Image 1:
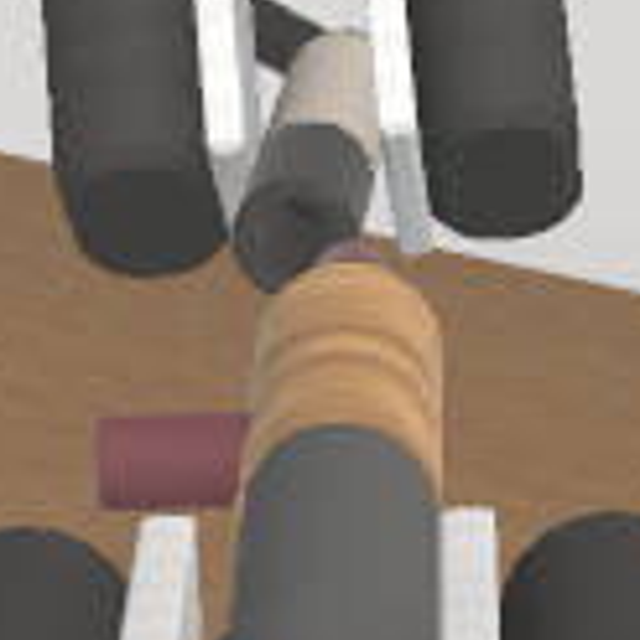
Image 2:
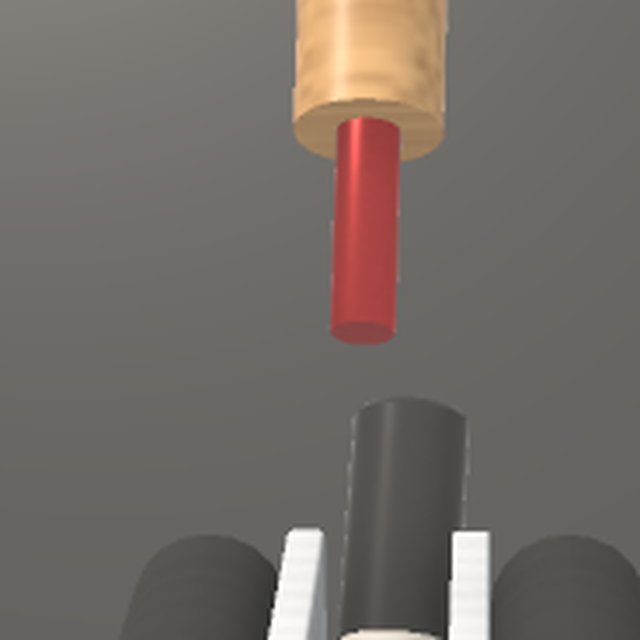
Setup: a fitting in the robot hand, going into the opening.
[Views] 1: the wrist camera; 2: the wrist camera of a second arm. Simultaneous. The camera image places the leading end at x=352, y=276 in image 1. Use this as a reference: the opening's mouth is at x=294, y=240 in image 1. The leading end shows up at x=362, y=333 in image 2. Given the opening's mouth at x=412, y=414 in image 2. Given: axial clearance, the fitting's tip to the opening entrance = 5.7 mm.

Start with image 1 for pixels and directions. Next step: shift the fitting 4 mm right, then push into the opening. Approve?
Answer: Not yet. That move goes the wrong way. Tilt the fitting's back end 3° left, pivoting on its leading end. Shift the fitting 4 mm left. Then slide it straight in.
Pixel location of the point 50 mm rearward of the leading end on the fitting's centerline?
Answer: x=336, y=574
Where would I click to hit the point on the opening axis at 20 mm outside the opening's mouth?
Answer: x=267, y=332
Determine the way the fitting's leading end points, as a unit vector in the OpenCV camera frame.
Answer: [0.01, -0.32, 0.95]
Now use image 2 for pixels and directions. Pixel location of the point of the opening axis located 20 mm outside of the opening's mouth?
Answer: x=432, y=129
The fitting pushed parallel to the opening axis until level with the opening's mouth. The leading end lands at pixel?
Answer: x=356, y=416
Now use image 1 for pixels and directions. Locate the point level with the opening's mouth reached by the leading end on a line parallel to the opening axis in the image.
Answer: x=358, y=251
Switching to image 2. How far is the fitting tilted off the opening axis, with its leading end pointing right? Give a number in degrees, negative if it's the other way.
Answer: 2
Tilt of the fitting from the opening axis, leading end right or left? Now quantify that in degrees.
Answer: right, 2°
